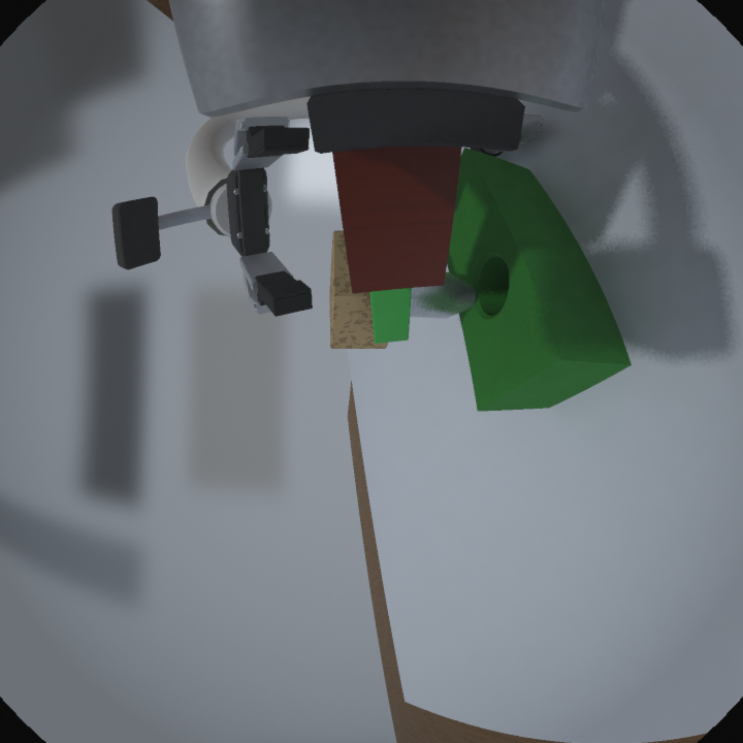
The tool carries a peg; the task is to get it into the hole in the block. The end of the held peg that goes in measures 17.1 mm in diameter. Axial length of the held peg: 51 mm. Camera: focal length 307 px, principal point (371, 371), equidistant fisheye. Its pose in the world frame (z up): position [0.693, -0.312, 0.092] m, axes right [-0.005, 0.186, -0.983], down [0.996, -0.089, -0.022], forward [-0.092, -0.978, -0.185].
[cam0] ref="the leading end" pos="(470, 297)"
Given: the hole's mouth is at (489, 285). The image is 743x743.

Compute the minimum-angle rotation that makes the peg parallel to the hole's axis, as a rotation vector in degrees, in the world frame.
[-2, -2, 0]
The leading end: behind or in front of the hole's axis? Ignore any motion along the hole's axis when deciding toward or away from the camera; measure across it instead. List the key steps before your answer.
Leading end at (470, 297), hole at (489, 285)
Gap along the axis ≈ 0.3 mm
Pushed straight in, it lands at (471, 297)
Its miss has a component of 16.4 px away from the viewer
Scale that way ≈ 1.38 px/mm
Offset = 16.4 / 1.38 = 11.9 mm
So: Behind
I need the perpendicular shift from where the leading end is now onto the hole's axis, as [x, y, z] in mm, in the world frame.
[-0.3, 13.0, 0.0]
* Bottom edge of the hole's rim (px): (485, 314)
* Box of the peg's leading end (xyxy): [465, 286, 475, 308]
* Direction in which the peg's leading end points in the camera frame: [0.99, -0.01, 0.16]
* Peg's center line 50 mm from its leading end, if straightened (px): (334, 285)
